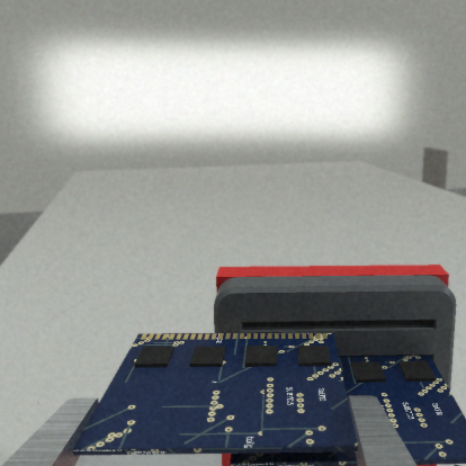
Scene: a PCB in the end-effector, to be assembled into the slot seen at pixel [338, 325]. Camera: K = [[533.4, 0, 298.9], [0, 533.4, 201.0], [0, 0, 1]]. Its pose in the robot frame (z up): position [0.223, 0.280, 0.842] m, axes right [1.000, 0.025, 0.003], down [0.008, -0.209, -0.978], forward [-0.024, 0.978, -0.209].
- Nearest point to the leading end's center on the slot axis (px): x=338, y=327
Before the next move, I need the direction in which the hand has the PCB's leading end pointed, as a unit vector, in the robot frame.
[-0.06, 1.00, 0.00]
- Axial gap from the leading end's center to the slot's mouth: 1 mm
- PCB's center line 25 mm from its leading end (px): x=228, y=381
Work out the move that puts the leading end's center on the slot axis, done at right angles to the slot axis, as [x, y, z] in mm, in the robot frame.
[30.0, 1.8, 2.0]
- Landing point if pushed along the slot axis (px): x=237, y=333
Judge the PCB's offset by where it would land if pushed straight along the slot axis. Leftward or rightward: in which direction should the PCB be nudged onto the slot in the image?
Rightward
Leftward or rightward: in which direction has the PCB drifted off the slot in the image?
Leftward
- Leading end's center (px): x=236, y=335
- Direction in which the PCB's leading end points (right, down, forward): [-0.04, -0.21, 0.98]
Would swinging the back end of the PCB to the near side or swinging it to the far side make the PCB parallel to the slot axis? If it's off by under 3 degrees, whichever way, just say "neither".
neither
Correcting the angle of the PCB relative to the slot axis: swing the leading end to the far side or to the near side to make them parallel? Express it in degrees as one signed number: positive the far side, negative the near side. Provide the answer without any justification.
0
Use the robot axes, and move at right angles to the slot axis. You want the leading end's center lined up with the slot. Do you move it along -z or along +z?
+z
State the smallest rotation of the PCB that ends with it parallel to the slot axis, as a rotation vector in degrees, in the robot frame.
[0, 0, 0]
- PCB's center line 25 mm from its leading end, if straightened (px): x=228, y=381
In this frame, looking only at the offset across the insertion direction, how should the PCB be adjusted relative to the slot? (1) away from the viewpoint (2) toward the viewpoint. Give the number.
2
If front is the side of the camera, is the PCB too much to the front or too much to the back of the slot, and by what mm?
Too much to the back, 1 mm.
